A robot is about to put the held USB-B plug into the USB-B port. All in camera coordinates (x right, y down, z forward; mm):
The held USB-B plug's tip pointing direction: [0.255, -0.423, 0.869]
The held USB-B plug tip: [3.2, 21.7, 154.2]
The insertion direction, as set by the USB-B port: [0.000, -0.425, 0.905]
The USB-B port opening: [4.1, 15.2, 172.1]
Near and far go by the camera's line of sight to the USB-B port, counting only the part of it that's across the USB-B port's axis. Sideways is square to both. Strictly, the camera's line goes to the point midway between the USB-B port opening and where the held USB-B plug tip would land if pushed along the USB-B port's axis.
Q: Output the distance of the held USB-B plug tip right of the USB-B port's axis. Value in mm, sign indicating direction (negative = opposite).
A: -0.9
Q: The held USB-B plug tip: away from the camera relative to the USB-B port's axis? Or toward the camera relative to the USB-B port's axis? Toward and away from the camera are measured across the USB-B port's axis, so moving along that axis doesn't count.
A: Toward
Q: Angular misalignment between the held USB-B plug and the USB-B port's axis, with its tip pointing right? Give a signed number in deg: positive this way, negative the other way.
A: 14.8
